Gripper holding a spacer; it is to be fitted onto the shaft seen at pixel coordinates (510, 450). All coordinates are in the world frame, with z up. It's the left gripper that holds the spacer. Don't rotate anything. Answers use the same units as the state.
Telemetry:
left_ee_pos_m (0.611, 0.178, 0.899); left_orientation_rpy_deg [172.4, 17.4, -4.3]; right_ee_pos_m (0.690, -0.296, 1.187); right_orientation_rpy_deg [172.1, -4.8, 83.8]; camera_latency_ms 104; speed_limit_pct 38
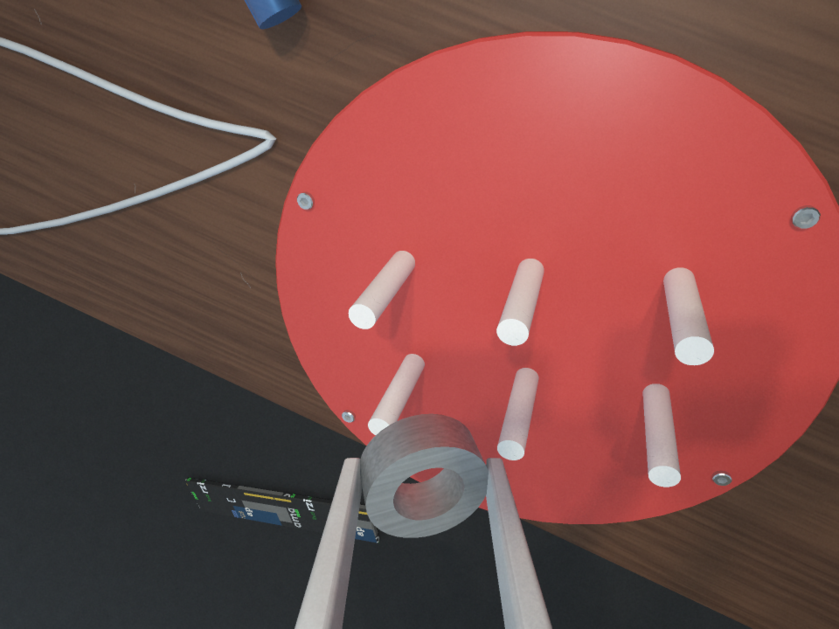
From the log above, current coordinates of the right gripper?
(0.690, -0.296, 1.187)

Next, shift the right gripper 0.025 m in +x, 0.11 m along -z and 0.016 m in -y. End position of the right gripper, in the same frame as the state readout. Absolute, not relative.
(0.715, -0.312, 1.077)
